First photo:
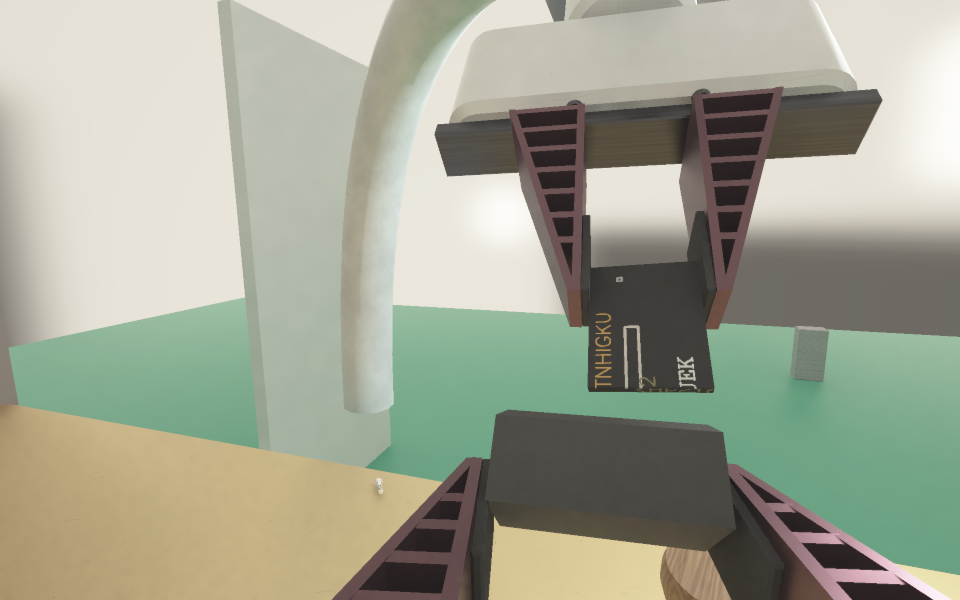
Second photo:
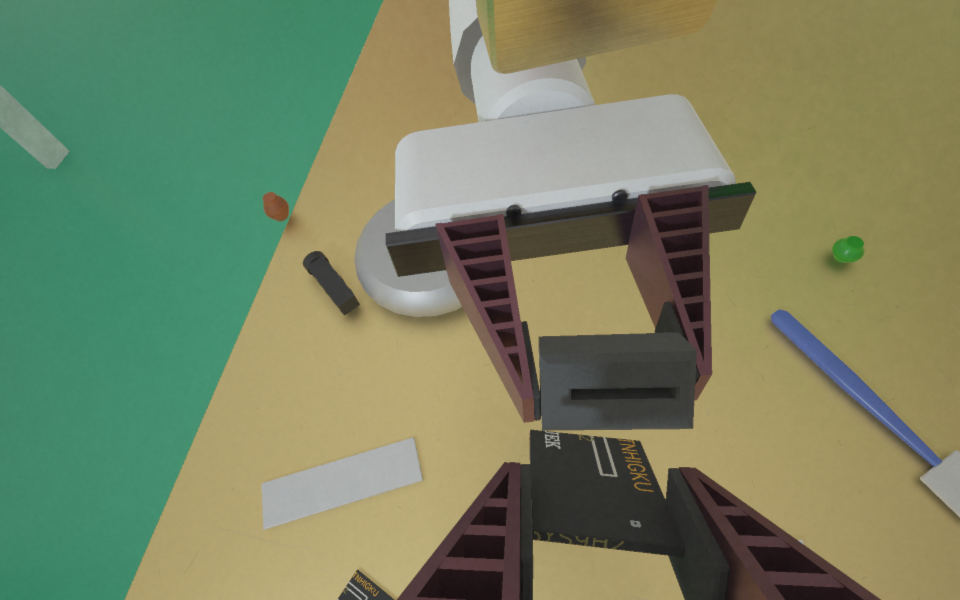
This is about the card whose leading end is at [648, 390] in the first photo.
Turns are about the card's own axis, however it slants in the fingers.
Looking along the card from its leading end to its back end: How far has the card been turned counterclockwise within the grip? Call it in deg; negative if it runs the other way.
5
